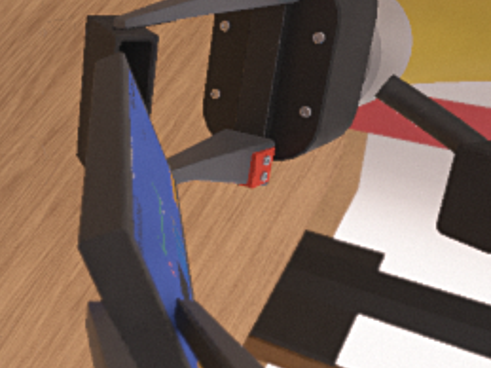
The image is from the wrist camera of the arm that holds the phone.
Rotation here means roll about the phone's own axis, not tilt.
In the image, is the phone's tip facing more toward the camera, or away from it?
Away

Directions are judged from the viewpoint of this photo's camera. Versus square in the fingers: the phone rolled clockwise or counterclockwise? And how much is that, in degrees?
Counterclockwise, 27°
